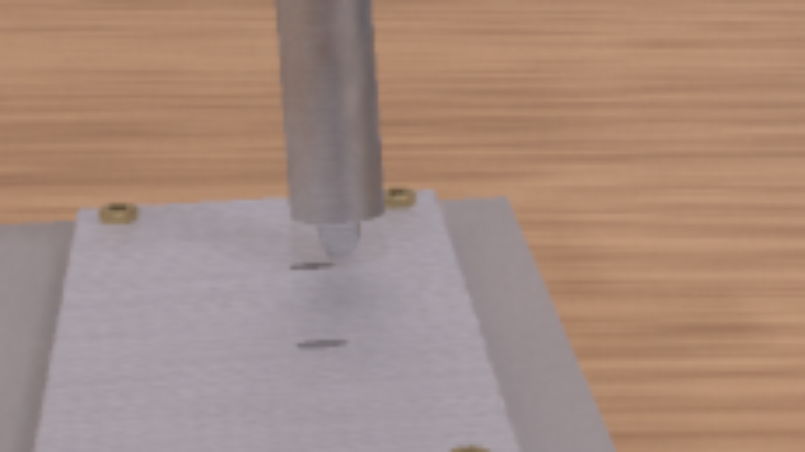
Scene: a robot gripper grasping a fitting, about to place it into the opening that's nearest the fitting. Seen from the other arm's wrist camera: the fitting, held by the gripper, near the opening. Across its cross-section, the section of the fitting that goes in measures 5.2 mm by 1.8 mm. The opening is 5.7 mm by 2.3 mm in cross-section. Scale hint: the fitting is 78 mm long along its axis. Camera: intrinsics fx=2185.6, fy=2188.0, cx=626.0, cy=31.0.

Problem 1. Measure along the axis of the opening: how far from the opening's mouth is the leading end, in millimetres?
0.9 mm
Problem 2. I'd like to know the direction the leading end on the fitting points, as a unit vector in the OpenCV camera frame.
[0.04, 0.98, 0.17]
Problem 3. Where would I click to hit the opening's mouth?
(311, 266)
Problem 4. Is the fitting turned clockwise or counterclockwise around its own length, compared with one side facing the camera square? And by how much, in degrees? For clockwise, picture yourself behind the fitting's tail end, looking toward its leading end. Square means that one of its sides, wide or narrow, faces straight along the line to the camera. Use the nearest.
Hard to tell from this view: somewhere between 24.0° clockwise and 13.0° counterclockwise. A closer look or another angle would help.
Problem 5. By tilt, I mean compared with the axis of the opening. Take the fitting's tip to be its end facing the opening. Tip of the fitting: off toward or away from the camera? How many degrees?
Toward, 4.3°
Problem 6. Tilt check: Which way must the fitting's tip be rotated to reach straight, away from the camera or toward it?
The tip must be rotated 4.3° away from the camera.
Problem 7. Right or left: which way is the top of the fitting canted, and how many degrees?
Left, 2.0 degrees
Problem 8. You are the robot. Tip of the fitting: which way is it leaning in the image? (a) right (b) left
a
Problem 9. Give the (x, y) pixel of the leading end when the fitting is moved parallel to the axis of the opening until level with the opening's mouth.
(341, 263)
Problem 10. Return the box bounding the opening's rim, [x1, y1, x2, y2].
[288, 262, 334, 269]
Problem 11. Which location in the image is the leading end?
(340, 256)
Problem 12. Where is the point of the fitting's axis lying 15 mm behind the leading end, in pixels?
(332, 135)
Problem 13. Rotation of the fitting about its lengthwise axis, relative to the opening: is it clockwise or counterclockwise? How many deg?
Hard to tell from this view: somewhere between 34.0° clockwise and 4.0° counterclockwise. A closer look or another angle would help.
